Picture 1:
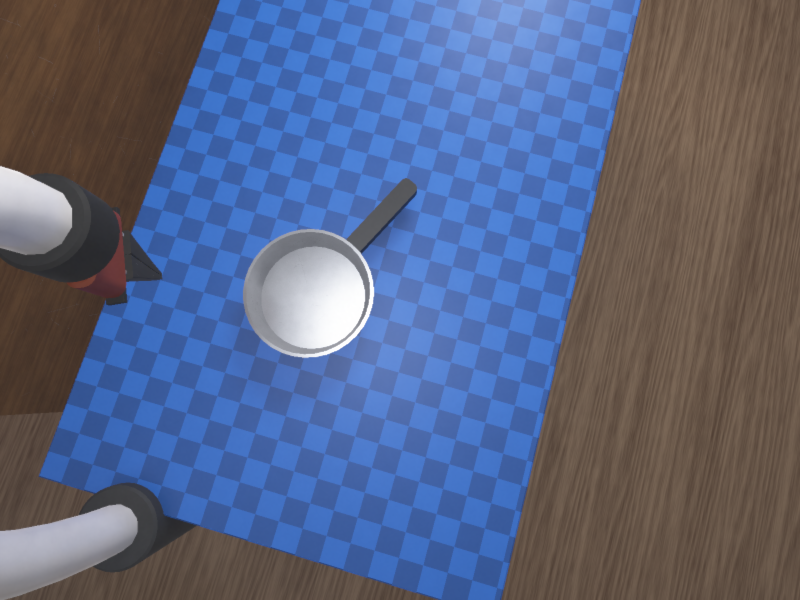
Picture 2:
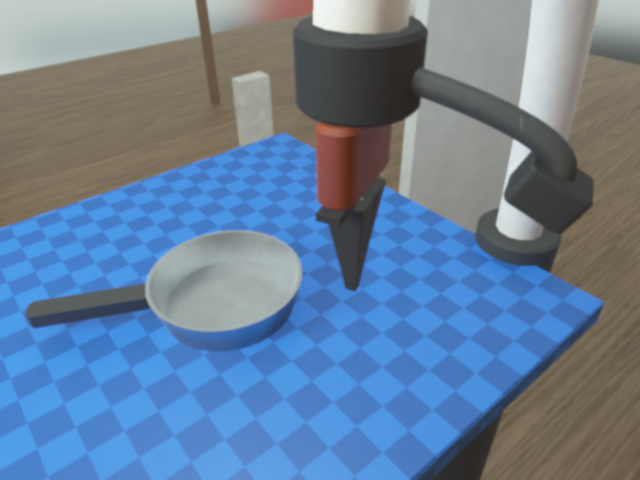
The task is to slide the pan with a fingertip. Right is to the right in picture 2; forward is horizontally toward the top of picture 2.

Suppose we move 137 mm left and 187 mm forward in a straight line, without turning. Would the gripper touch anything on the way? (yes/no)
no
